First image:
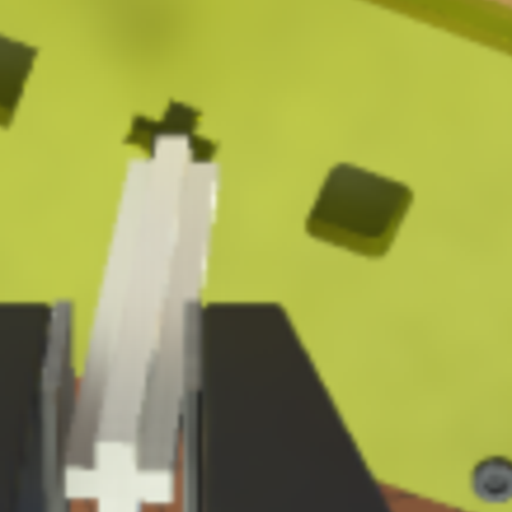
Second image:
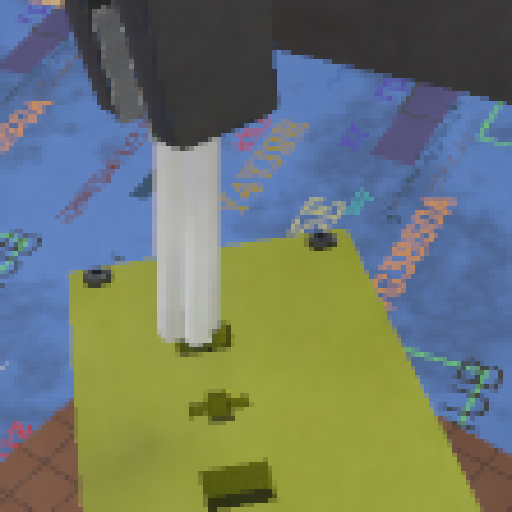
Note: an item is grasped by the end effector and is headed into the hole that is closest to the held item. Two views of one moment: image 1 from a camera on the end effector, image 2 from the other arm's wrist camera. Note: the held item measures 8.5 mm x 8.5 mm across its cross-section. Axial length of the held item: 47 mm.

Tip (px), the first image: (174, 175)
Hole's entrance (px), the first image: (171, 143)
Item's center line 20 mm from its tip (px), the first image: (152, 289)
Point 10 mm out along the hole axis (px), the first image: (166, 184)
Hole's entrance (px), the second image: (218, 405)
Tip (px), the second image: (188, 331)
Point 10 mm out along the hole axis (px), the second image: (210, 349)
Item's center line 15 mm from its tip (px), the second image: (187, 239)
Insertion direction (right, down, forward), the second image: [0.03, 0.82, 0.57]
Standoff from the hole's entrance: 0.0136 m
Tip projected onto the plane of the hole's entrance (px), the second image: (200, 408)
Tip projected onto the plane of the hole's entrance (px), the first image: (180, 120)

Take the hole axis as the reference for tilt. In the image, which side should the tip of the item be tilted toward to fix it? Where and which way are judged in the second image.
Right

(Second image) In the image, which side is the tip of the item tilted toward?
Left

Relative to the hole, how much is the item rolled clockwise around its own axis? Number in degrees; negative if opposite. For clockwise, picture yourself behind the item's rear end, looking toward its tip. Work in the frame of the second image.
-21

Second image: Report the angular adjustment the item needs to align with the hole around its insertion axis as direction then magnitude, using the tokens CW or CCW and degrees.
CW 21

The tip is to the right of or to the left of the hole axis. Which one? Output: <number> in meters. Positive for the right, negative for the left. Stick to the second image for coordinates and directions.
-0.0028

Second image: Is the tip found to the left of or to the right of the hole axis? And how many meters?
0.0028 m left

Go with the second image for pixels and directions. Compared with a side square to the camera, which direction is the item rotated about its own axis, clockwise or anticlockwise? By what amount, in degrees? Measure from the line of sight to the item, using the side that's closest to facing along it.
Unclear from this view: probably between 12° anticlockwise and 48° anticlockwise. A closer look or another angle would help.

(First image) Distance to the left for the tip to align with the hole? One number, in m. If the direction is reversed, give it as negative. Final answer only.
0.0007
